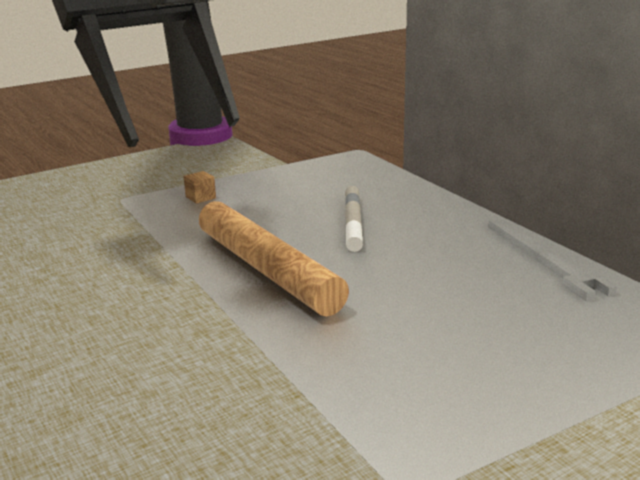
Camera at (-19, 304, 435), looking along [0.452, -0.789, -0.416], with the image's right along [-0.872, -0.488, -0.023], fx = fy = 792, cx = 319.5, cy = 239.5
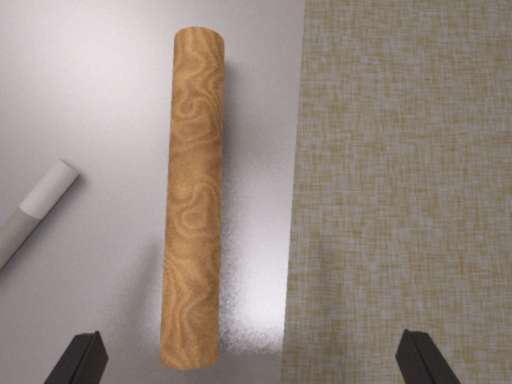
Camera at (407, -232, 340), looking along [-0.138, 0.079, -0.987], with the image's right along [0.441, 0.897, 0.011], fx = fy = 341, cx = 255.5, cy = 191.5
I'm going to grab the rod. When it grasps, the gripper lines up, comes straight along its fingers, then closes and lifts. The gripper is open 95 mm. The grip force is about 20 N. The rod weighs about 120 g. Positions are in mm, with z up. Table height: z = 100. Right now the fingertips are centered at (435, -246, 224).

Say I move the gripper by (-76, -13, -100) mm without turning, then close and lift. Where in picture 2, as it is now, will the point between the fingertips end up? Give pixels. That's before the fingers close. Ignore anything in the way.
(182, 195)

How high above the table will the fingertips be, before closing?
24 mm

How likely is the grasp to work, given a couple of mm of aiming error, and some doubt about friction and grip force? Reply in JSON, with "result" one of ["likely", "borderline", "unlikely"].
{"result": "likely"}

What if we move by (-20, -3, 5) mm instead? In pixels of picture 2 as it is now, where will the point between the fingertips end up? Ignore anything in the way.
(216, 293)
